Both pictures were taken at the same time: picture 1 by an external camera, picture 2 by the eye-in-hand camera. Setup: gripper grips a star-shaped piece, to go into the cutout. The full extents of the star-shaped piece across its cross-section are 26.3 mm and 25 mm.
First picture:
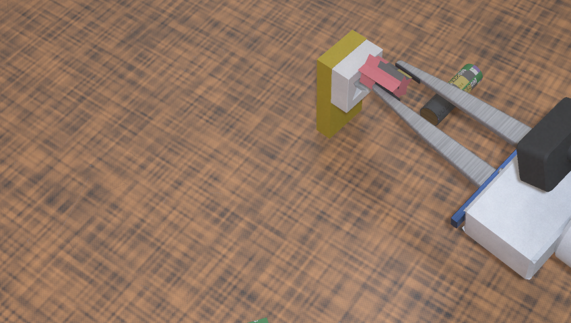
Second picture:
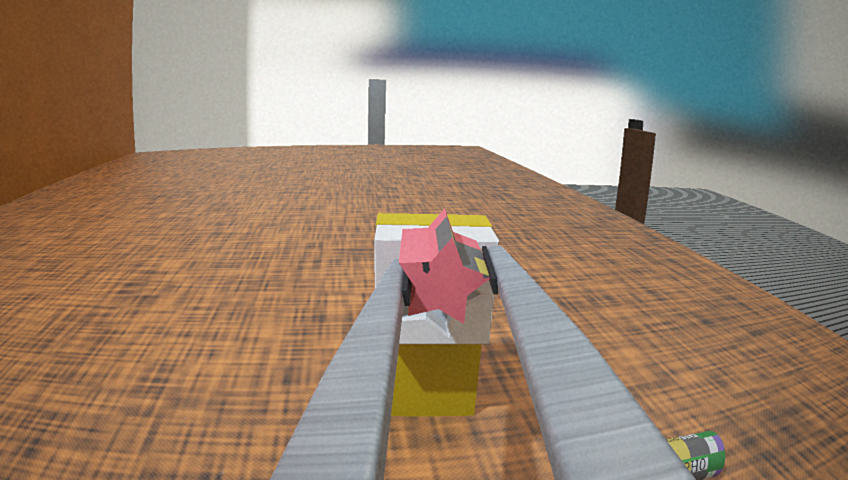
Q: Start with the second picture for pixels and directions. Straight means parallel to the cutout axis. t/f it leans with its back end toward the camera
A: true

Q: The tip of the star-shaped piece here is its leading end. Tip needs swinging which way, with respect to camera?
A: Toward the camera.

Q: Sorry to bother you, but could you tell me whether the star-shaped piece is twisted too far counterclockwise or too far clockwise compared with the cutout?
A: Counterclockwise

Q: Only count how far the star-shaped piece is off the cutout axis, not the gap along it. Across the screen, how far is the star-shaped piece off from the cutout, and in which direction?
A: 4 mm to the right

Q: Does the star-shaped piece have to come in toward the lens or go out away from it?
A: out
